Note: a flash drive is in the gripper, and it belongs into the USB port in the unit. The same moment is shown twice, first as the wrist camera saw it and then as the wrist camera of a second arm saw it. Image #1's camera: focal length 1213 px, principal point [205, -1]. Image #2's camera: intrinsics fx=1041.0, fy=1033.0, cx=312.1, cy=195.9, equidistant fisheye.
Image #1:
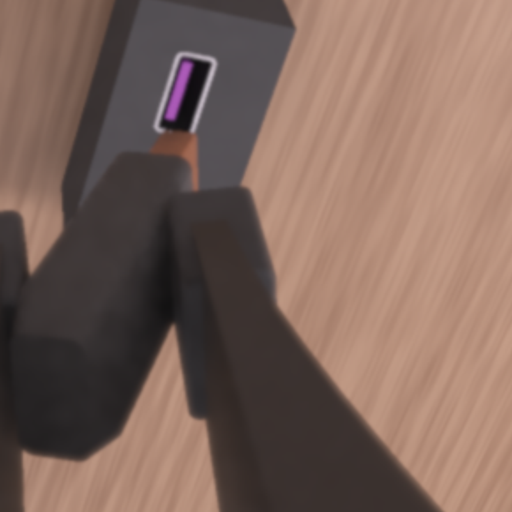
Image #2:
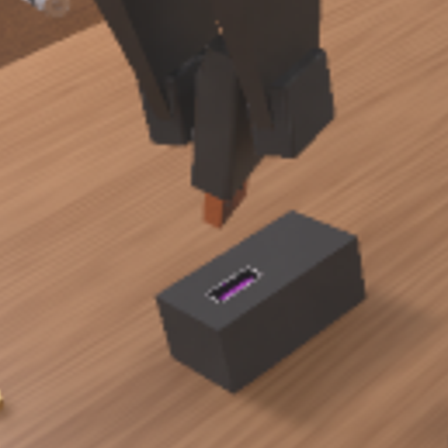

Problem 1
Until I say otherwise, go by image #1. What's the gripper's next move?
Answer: Tilt the flash drive's tail end 19 degrees right and 12 degrees farther from the camera, pivoting on its leading end. Roll it 18 degrees clockwise, as seen from its tail end. Shift the flash drive 2.8 mm right and 1.8 mm farther from the camera. Then push it straight in.

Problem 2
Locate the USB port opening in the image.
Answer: [185, 95]

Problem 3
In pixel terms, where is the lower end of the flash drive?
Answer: [180, 174]

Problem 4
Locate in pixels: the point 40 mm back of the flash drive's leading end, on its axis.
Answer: [79, 349]

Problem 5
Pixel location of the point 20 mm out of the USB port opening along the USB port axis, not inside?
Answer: [202, 171]

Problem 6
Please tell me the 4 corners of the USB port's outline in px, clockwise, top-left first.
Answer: [180, 54], [214, 61], [189, 134], [156, 128]

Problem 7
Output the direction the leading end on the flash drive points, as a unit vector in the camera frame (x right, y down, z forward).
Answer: [0.23, -0.30, 0.93]

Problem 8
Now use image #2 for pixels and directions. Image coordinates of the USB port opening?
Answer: [233, 284]

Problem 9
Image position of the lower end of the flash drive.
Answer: [224, 208]

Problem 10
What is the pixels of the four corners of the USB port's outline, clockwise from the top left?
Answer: [206, 294], [246, 268], [261, 275], [220, 301]

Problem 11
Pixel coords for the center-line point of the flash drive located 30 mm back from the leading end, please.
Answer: [233, 107]

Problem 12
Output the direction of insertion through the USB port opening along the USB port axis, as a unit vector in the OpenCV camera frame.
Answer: [0.14, 0.86, 0.49]

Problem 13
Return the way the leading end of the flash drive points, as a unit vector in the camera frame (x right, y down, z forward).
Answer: [-0.12, 0.68, 0.72]

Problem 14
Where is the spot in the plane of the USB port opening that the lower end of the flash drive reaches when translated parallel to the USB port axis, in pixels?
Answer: [242, 290]

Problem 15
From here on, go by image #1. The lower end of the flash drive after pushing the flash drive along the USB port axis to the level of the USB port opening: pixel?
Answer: [163, 88]
